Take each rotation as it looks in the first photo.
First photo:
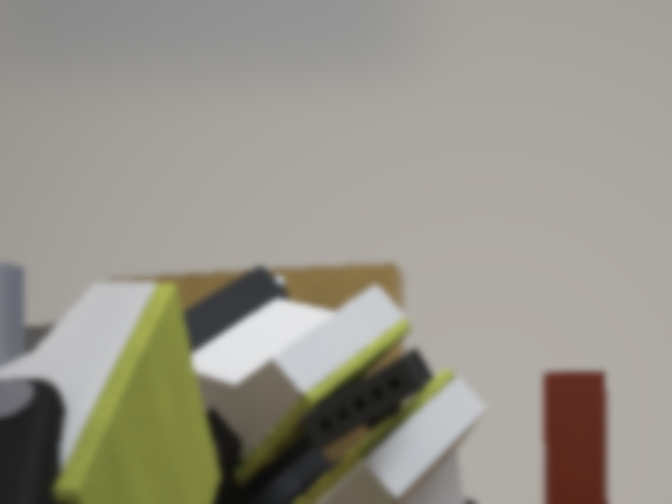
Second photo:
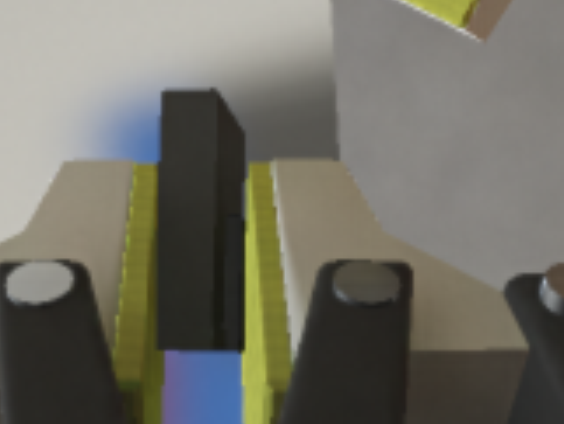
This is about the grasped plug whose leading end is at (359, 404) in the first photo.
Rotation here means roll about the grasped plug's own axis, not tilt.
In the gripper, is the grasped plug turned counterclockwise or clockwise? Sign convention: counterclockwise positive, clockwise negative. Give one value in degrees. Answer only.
-11
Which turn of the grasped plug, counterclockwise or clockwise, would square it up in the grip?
counterclockwise
